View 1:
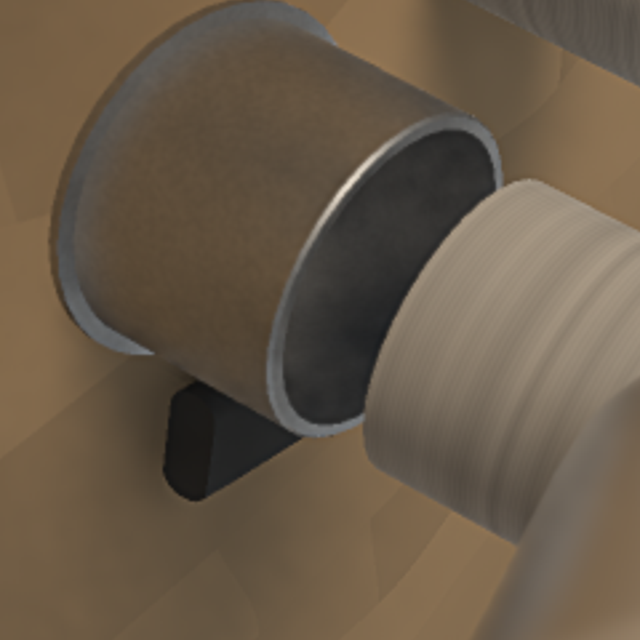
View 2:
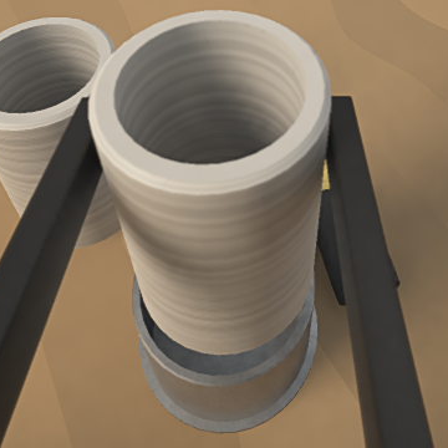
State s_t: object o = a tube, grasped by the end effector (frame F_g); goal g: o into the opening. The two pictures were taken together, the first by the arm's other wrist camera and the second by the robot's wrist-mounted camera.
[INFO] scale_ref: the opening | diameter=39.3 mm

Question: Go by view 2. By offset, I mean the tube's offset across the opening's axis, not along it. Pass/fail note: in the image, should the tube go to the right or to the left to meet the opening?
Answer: To the left
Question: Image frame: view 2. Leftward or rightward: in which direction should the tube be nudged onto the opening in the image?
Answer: Leftward
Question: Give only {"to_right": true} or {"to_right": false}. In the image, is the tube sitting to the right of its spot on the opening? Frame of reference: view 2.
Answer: {"to_right": true}
